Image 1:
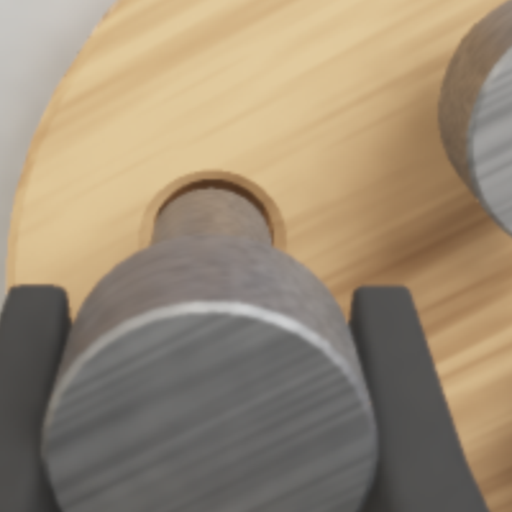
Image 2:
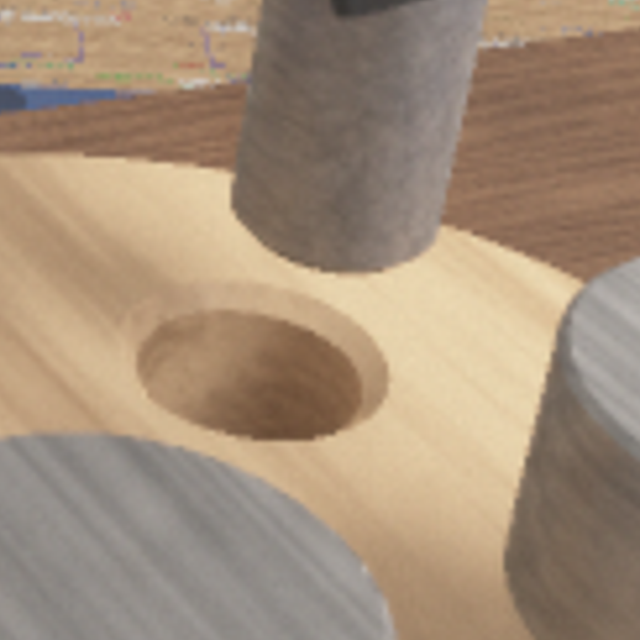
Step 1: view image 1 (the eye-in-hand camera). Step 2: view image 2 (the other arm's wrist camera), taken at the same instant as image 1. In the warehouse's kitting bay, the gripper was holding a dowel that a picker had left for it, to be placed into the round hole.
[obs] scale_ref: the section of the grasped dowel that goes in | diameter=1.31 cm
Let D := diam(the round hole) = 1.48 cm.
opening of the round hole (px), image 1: [212, 242]
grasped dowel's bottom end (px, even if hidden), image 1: [210, 242]
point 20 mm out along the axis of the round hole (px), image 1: [212, 307]
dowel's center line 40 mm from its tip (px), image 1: [210, 421]
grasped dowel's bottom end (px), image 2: [330, 228]
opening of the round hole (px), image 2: [252, 357]
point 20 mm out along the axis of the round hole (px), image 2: [299, 89]
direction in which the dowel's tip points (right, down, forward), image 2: [-0.07, 0.86, 0.50]
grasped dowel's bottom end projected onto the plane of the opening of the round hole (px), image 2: [306, 358]
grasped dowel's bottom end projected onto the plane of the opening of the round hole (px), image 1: [210, 213]
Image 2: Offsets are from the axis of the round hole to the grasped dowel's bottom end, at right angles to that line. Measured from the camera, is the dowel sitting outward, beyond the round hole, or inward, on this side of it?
Outward
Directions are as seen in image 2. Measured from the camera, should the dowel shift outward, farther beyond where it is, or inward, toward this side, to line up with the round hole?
Inward
